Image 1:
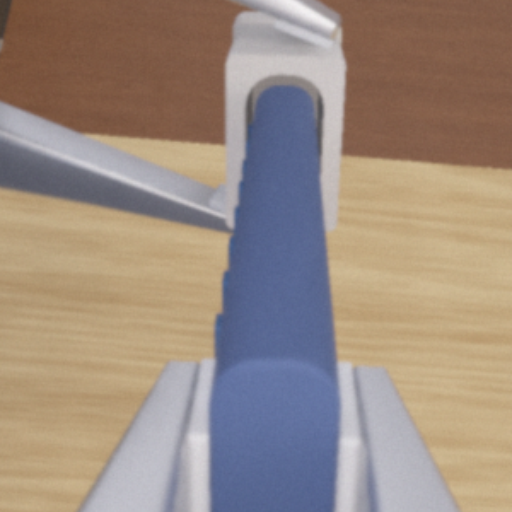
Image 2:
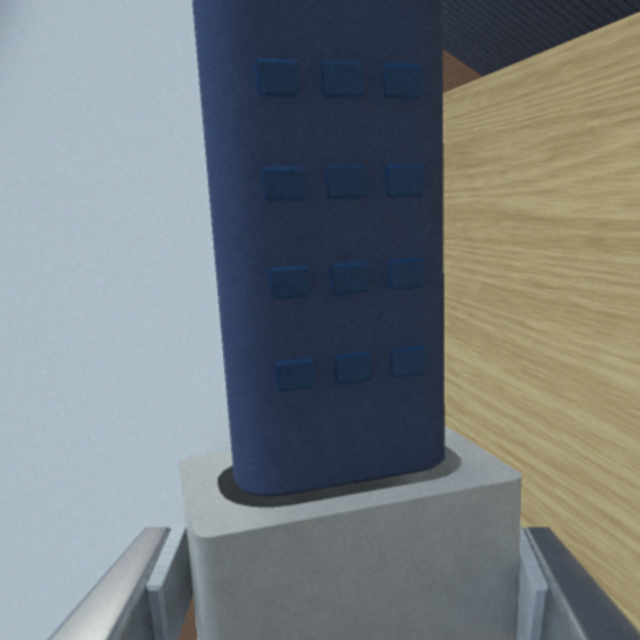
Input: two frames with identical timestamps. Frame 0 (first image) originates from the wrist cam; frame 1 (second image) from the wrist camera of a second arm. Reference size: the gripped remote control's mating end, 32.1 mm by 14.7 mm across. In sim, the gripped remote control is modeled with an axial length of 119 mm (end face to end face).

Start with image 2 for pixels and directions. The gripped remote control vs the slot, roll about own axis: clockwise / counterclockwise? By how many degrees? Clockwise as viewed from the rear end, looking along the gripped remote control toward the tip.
0°
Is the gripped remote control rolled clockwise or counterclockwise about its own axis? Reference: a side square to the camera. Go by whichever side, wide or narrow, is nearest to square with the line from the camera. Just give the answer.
Counterclockwise
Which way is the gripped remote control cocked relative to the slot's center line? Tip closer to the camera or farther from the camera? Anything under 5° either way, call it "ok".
ok
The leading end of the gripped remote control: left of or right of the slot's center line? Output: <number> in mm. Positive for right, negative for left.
0
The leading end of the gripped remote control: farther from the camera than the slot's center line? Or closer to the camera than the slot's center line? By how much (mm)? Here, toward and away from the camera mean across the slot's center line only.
0 mm
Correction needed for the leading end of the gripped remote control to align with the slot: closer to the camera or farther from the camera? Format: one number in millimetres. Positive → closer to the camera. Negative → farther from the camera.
0
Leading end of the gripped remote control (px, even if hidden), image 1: (283, 146)
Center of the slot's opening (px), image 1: (283, 146)
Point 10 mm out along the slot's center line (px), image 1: (283, 160)
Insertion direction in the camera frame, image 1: [0.00, -0.35, 0.94]
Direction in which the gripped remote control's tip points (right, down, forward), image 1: [0.00, -0.35, 0.94]
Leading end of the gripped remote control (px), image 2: (341, 466)
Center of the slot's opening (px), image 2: (341, 467)
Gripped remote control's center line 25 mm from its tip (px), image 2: (333, 302)
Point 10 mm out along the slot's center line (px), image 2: (338, 404)
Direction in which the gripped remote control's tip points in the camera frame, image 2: [0.04, 0.97, 0.23]
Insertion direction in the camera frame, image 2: [0.04, 0.97, 0.23]
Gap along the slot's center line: 0 mm
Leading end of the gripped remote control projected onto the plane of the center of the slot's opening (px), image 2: (341, 467)
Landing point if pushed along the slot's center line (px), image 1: (283, 146)
